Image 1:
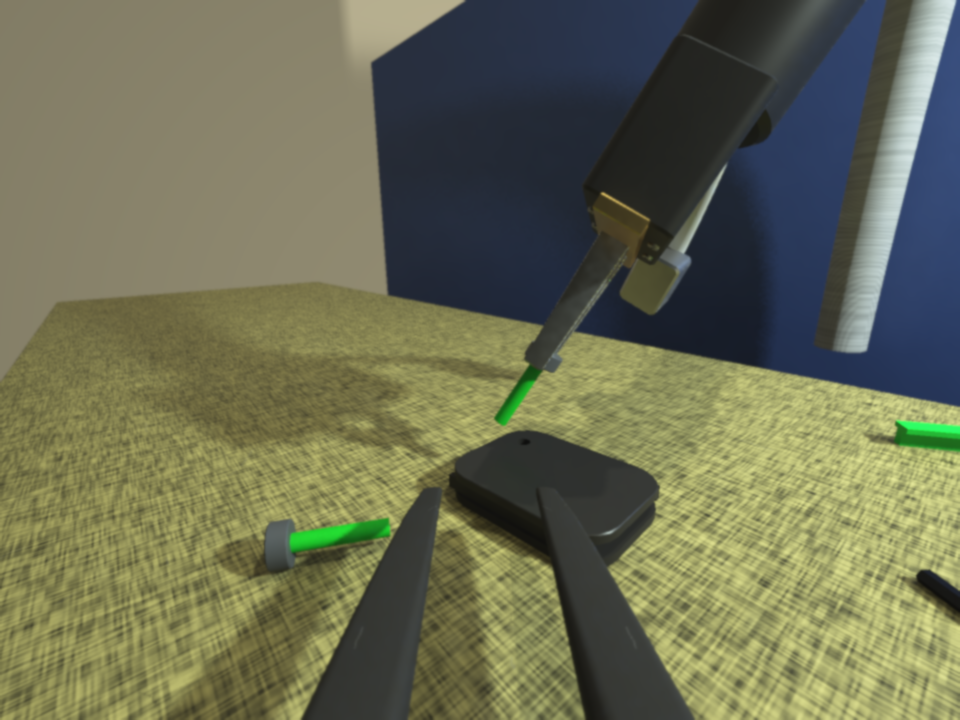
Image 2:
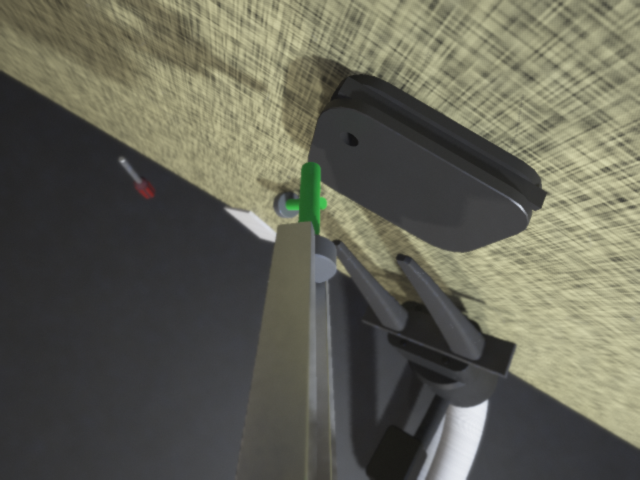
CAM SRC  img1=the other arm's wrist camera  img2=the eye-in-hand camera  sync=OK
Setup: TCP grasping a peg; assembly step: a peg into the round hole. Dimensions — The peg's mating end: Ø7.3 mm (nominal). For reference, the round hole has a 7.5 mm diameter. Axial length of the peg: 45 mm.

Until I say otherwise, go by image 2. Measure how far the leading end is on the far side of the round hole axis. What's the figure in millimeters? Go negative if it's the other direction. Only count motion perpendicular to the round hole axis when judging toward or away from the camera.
11.0
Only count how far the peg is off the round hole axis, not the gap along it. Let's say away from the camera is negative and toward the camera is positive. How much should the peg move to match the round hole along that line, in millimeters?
+11.0 mm
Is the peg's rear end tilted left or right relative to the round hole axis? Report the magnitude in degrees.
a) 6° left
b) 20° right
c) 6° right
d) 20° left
b
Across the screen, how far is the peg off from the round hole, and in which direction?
6.5 mm to the left
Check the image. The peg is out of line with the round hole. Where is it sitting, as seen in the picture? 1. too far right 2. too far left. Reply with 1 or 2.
2
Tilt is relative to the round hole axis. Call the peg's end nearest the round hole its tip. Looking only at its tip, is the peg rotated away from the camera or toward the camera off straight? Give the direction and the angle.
Away from the camera, 25°
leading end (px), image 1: (499, 421)
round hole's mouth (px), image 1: (523, 441)
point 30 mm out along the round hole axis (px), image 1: (524, 388)
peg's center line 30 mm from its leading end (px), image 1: (531, 374)
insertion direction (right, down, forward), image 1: [0.01, 0.96, 0.27]
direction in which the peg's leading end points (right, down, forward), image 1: [-0.52, 0.82, 0.24]
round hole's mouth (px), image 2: (349, 139)
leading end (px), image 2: (310, 169)
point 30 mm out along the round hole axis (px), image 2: (309, 206)
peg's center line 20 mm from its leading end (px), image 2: (309, 209)
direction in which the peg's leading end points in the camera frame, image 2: [0.00, -0.81, 0.58]
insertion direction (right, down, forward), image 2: [0.46, -0.84, 0.28]
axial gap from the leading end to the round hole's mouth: 12.9 mm
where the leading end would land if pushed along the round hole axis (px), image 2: (326, 143)
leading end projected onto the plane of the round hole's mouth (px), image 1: (499, 444)
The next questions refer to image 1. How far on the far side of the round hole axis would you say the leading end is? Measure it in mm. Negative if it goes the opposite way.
-3.1
